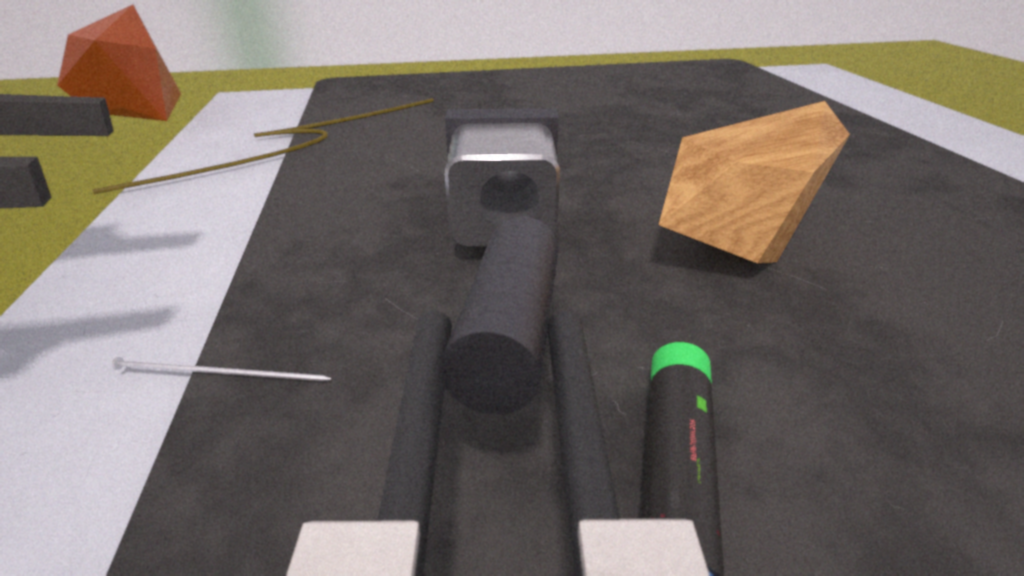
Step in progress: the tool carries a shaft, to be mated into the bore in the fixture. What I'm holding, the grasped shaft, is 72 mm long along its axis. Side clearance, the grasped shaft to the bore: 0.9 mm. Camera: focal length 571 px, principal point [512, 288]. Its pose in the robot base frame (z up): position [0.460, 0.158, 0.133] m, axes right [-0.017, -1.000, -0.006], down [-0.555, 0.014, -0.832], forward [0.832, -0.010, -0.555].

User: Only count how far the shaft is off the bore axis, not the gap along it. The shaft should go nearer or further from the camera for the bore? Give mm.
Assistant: Further, 2.8 mm.
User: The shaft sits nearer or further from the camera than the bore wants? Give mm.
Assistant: Nearer, 2.8 mm.
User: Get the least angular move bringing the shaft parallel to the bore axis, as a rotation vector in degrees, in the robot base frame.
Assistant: [0, -5, 8]
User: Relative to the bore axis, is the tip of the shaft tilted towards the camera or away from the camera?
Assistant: away
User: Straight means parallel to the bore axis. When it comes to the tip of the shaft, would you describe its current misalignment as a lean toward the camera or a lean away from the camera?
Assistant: Away
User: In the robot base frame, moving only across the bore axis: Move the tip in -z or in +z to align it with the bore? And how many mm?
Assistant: -z, 3.0 mm
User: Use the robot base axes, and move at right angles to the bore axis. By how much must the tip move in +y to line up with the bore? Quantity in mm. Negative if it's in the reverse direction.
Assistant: 4.0
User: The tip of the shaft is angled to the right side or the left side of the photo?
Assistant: It is angled to the right side.
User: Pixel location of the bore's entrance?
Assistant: [510, 200]
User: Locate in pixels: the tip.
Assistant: [523, 249]
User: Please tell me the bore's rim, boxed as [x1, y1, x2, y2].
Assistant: [479, 171, 541, 227]
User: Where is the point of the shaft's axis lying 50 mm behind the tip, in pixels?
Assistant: [503, 326]
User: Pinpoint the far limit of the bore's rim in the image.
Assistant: [511, 227]
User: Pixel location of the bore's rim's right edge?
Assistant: [541, 198]
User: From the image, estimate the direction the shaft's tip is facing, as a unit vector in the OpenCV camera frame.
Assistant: [0.13, -0.47, 0.87]
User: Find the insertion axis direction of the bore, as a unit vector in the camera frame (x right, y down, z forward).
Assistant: [-0.02, -0.55, 0.83]
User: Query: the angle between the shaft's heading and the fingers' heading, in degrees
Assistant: 10°
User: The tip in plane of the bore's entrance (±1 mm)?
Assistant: no
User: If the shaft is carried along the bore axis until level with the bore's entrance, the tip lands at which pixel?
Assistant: [519, 193]
